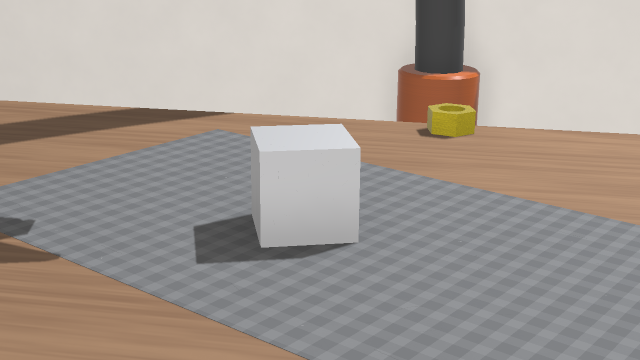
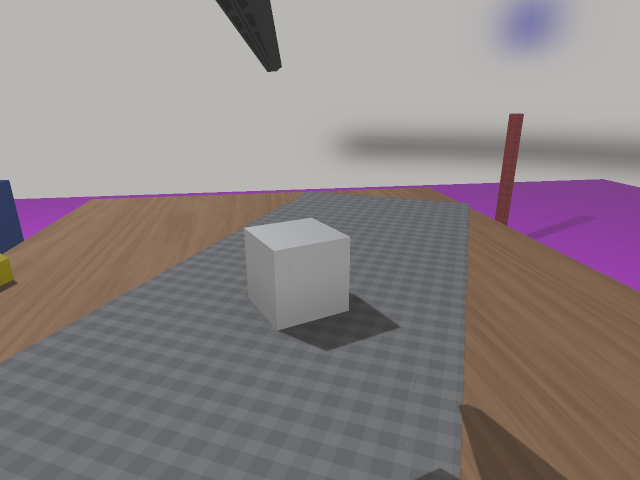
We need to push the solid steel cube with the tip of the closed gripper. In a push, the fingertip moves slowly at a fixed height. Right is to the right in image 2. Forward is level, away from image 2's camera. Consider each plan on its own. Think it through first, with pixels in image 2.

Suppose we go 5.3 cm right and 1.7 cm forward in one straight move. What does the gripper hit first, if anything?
Path of the gripper's tip: [274, 69] to [365, 71]
Height above the table: 16.7 cm to 16.7 cm
Nothing is in the way.
Answer: Nothing

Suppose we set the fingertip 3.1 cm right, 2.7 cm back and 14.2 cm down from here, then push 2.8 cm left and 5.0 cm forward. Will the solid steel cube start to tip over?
Center of mass: [296, 269]
Path: [329, 318] to [290, 283]
The push is 2.5 cm up, and the edge of the base is 3.0 cm past the center of mass.
Tipping takes table friction over about 1.2, and most tables have less.
Answer: No.

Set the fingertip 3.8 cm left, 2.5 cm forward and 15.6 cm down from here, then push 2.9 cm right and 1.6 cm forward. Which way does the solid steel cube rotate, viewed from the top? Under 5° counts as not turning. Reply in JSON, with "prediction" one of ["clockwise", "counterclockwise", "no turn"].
Center of mass: [296, 269]
Path: [234, 300] to [276, 290]
Looking along the push, its line passes 0.8 cm left of the center of mass.
Pushing on the left turns it clockwise.
Answer: {"prediction": "clockwise"}

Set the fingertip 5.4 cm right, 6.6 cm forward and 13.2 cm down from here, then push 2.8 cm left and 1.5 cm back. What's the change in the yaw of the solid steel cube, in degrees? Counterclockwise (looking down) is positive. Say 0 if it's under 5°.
Center of mass: [296, 269]
Path: [355, 249] to [321, 256]
The line of the push goes through the center of mass.
That leaves almost no lever to turn it.
Answer: 0

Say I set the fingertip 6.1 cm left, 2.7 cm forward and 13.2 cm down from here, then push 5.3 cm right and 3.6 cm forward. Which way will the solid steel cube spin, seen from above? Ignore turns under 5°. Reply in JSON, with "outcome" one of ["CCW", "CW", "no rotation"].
Center of mass: [296, 269]
Path: [201, 269] to [279, 251]
Looking along the push, its line passes 2.7 cm left of the center of mass.
Pushing on the left turns it clockwise.
Answer: {"outcome": "CW"}
